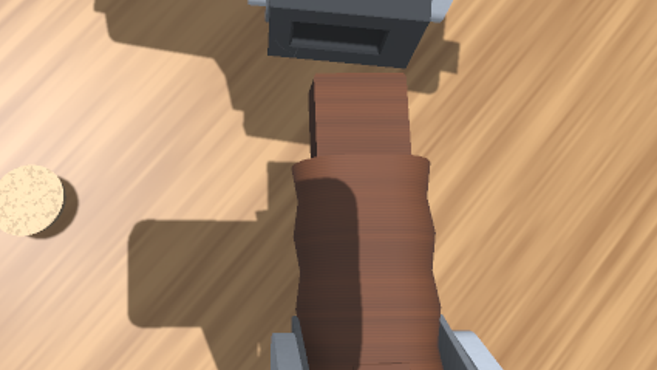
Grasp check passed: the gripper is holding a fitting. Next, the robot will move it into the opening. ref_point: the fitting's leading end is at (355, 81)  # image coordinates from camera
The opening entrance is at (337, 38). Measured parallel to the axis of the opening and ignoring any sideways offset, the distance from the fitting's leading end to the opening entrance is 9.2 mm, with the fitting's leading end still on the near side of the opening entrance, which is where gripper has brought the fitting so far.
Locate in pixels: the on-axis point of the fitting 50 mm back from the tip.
(368, 332)

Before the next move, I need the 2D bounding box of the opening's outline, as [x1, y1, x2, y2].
[291, 22, 386, 53]

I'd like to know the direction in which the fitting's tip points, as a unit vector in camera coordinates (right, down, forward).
[-0.01, -0.98, 0.20]

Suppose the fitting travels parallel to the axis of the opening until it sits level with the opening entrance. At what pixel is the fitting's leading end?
(358, 40)

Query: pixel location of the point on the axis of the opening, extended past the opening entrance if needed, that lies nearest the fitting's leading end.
(333, 79)

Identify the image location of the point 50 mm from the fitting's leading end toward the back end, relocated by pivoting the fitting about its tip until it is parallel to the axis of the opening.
(336, 330)

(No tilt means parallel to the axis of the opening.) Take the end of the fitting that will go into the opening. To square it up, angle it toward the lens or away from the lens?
Away from the lens

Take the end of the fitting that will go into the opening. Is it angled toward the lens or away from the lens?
Toward the lens

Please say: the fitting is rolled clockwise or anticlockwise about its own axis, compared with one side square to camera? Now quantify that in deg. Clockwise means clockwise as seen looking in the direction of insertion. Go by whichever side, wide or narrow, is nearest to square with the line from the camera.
clockwise, 12 degrees

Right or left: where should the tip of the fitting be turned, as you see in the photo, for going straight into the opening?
right

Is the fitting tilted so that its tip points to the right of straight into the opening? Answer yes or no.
no

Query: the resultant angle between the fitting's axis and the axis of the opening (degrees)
8 degrees
